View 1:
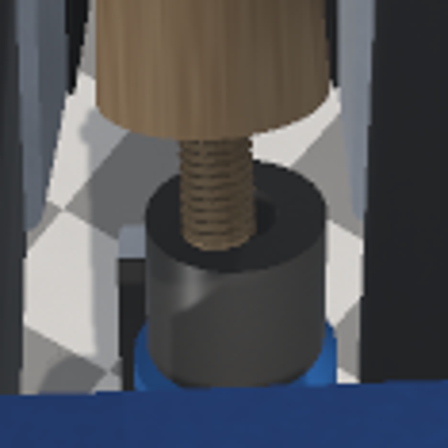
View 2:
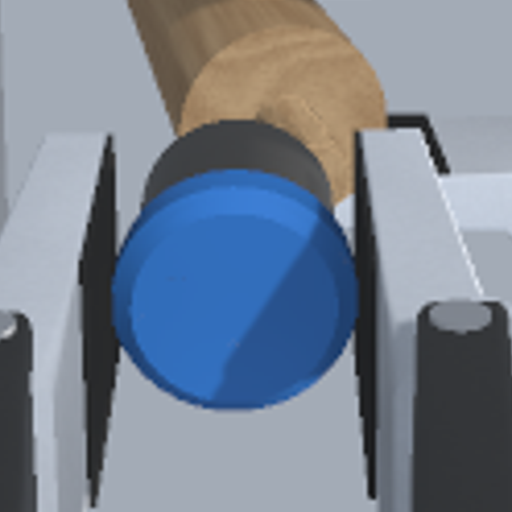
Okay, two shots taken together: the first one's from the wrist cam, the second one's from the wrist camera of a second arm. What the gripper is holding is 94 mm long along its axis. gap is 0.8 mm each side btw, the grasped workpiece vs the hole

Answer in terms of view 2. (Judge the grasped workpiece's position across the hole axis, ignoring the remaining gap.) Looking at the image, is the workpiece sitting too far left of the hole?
No
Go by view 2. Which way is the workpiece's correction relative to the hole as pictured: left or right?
Left
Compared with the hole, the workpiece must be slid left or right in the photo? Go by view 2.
Left
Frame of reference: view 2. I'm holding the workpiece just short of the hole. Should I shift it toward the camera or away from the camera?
I should shift it away from the camera.
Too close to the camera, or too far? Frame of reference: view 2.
Too close.
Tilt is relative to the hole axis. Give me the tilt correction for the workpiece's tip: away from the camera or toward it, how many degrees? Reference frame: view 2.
Toward the camera, 2°
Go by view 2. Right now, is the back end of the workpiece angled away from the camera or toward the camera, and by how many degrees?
Toward the camera, 2 degrees
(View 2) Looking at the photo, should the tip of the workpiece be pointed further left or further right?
It should be pointed further left.
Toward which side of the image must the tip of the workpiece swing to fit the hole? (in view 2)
Left
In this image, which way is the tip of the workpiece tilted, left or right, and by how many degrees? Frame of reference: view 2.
Right, 11 degrees
